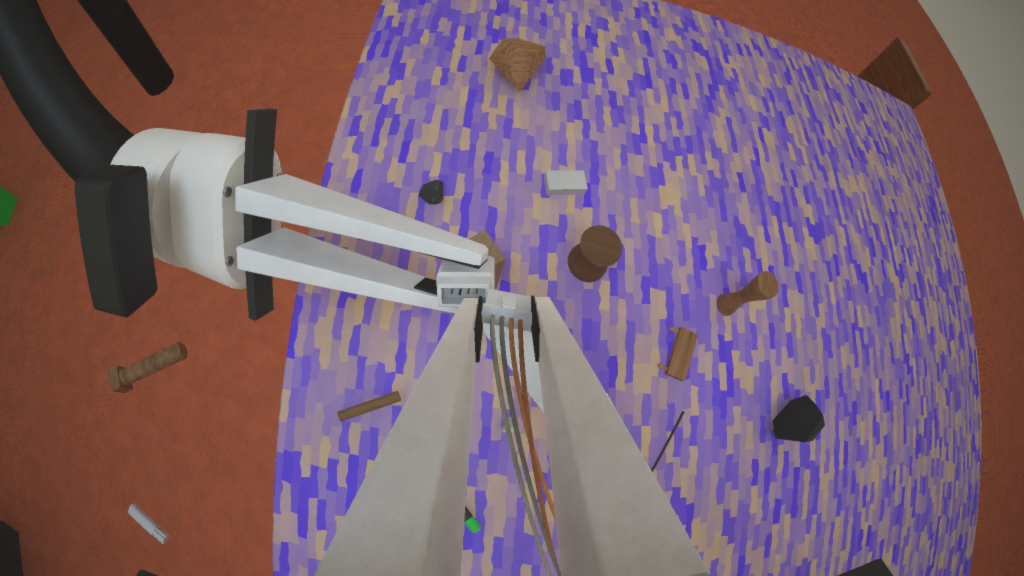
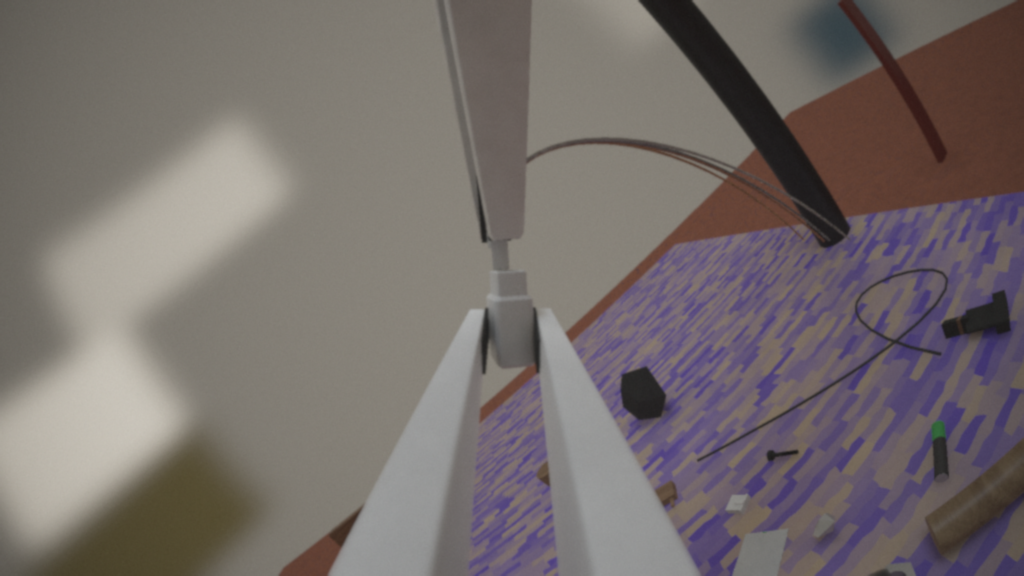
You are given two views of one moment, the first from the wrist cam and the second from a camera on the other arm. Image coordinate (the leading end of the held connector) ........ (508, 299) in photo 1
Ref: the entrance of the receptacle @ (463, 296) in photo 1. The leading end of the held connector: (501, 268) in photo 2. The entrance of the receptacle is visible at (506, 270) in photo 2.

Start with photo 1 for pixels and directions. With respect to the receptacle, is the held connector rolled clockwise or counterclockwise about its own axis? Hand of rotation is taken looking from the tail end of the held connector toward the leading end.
clockwise
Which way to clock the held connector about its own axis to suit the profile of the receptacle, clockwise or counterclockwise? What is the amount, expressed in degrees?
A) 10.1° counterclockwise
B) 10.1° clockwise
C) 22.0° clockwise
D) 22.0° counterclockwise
A
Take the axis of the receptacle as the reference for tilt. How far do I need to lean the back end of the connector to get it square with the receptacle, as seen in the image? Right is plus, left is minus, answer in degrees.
2.8°
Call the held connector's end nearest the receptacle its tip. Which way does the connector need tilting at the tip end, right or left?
Left
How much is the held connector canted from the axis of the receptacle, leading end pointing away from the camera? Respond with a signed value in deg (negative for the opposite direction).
+0.9
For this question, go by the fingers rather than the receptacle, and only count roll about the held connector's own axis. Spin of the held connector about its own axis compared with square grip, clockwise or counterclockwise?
clockwise
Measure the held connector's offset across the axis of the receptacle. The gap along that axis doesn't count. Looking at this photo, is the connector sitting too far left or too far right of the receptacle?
It's sitting too far right.
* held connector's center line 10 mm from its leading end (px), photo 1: (507, 310)
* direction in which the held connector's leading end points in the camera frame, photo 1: [0.02, -0.35, 0.94]
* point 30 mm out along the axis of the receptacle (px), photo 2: (501, 178)
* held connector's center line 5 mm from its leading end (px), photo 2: (500, 254)
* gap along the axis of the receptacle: 0.5 mm
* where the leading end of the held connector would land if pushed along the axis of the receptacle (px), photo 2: (501, 269)
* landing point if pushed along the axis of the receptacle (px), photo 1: (508, 298)
